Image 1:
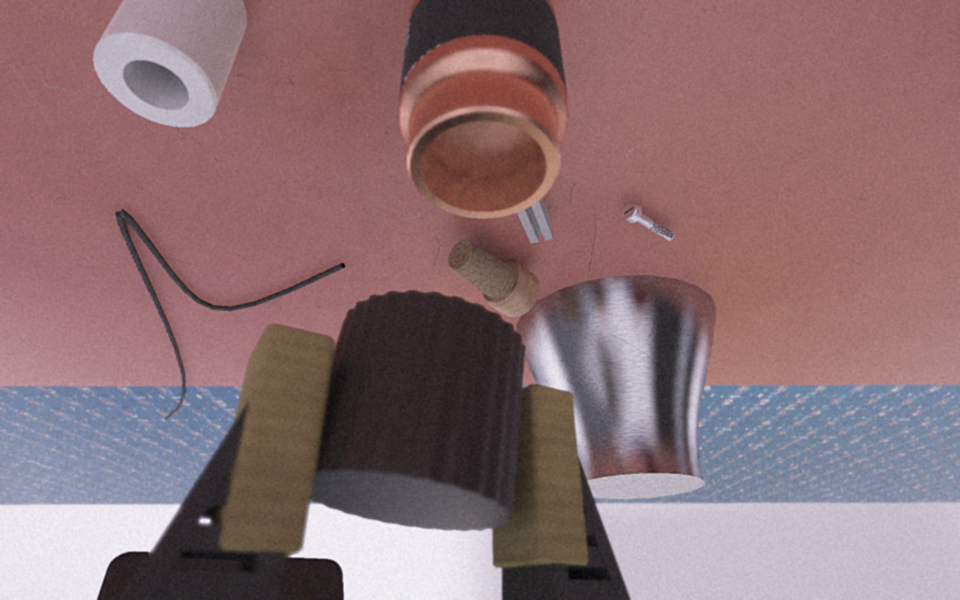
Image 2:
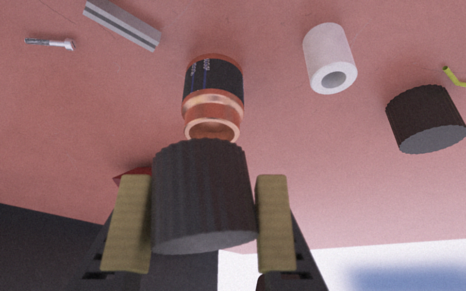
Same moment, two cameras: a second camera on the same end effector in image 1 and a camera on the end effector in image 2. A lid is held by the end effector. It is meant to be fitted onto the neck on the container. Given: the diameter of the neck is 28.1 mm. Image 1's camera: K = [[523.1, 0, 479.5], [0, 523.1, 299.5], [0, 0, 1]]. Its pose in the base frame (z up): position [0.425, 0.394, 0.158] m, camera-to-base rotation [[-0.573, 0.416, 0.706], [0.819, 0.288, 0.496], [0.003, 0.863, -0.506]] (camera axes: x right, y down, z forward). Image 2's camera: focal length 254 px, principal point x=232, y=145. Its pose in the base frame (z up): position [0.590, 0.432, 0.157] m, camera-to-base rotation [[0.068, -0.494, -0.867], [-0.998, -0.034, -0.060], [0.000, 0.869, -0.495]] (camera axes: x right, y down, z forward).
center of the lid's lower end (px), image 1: x=434, y=343
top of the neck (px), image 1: x=483, y=171
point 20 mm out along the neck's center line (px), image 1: x=484, y=261
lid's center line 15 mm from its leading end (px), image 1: x=419, y=418
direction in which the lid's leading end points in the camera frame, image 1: [0.12, -0.82, 0.56]
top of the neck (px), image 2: x=211, y=134
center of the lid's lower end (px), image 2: x=200, y=162
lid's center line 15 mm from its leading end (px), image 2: x=203, y=200
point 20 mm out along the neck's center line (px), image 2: x=210, y=171
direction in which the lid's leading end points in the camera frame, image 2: [-0.14, -0.86, 0.49]
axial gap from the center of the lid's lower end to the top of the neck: 25.6 mm
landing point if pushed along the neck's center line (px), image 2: x=203, y=108
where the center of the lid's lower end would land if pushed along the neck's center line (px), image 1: x=439, y=236

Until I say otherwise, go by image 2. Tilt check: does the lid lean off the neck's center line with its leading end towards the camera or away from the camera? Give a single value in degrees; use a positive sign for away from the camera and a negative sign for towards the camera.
1

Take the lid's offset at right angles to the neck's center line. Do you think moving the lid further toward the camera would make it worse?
Yes

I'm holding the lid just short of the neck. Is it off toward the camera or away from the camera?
It's off toward the camera.

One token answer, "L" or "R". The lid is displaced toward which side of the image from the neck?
L

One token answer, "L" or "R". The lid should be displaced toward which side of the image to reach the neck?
R

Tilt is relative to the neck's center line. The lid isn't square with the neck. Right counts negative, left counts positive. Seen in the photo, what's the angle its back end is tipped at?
-8°

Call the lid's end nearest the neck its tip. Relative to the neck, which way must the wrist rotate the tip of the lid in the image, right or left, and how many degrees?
Right, 8 degrees
